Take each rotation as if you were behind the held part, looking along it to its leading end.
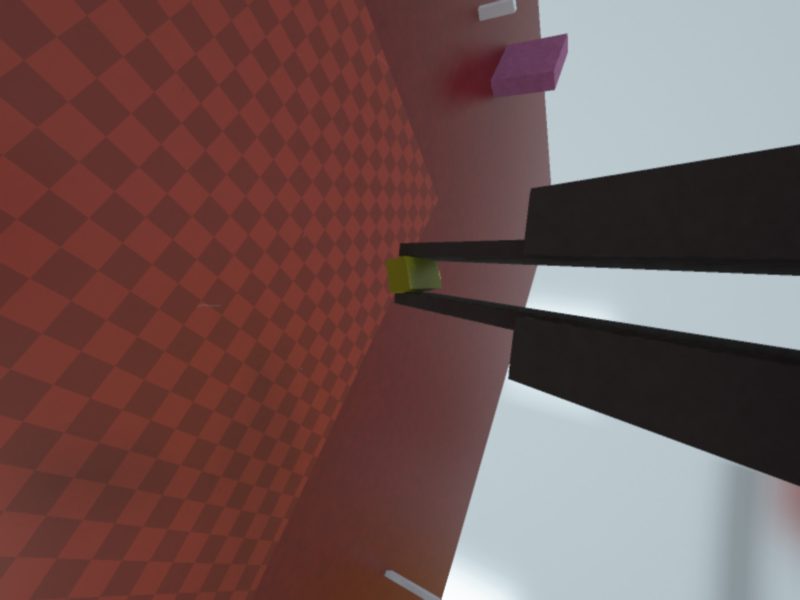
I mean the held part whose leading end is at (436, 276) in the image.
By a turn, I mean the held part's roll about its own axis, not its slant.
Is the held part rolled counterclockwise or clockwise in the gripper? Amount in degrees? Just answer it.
16° counterclockwise
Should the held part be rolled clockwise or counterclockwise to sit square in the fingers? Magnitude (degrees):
16° clockwise
